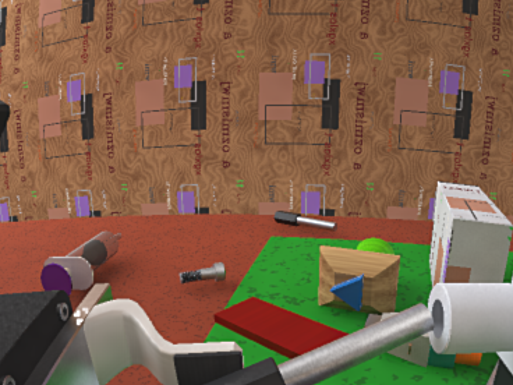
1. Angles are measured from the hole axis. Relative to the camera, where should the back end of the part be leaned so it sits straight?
Away from the camera
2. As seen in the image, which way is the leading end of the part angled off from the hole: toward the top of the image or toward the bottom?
top
